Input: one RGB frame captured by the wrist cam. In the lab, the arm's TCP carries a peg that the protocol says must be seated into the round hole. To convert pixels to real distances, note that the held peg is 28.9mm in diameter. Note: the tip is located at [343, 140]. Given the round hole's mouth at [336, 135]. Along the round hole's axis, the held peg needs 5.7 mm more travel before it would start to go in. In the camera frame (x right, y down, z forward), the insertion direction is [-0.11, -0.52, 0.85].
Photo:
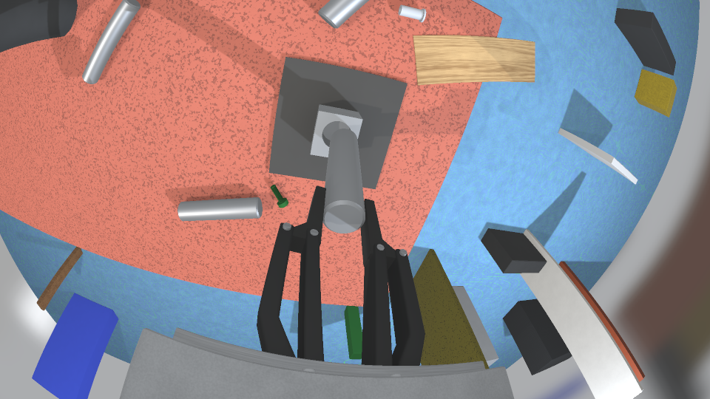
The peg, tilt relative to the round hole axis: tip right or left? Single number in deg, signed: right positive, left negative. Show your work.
Tip at [343, 140]
50 mm back along its center line: [343, 162]
If it were straight, that would be at [348, 158]
The difference has a component of 5.2 px left
At about 1.12 px/mm, that's 5.2 / 1.12 = 4.6 mm
Its back end leans asin(4.6 / 50) = 5° that way, so its tip points right
So: +5

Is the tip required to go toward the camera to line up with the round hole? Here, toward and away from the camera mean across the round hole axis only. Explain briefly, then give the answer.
Tip at [343, 140], round hole at [336, 135]
Gap along the axis ≈ 5.7 mm
Pushed straight in, it lands at [343, 138]
Its miss has a component of 4.9 px away from the camera
Scale that way ≈ 0.88 px/mm
Offset = 4.9 / 0.88 = 5.6 mm
So: Yes

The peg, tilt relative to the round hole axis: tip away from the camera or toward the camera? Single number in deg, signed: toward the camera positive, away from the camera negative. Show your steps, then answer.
Tip at [343, 140]
50 mm back along its center line: [343, 162]
If it were straight, that would be at [348, 158]
The difference has a component of 3.8 px away from the camera
At about 1.03 px/mm, that's 3.8 / 1.03 = 3.7 mm
Its back end leans asin(3.7 / 50) = 4° that way, so its tip points toward the camera
So: +4

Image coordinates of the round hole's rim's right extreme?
[351, 132]

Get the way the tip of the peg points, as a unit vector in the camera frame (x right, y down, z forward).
[-0.03, -0.59, 0.80]

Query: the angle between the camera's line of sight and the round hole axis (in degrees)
17°
